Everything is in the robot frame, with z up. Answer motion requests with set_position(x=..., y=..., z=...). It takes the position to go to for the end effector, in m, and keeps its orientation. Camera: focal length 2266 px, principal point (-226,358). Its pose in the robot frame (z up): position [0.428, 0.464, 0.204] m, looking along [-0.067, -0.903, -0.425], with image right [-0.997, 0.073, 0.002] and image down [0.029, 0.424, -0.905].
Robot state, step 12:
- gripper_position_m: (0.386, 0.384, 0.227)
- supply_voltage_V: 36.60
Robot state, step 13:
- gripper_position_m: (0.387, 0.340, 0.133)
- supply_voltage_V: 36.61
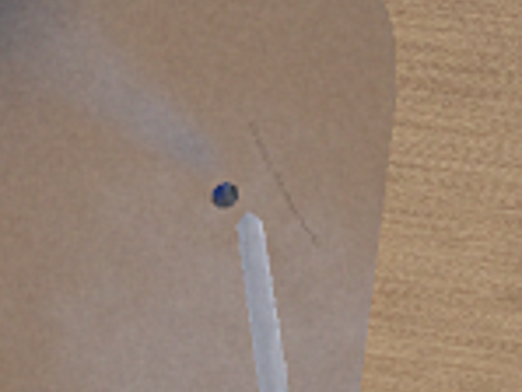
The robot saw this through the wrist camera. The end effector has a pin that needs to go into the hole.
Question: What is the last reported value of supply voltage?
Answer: 36.61 V

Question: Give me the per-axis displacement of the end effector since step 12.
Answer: (0.001, -0.044, -0.094)

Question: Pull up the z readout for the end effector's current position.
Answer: 0.133

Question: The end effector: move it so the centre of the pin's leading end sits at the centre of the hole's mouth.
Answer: set_position(x=0.387, y=0.334, z=0.132)
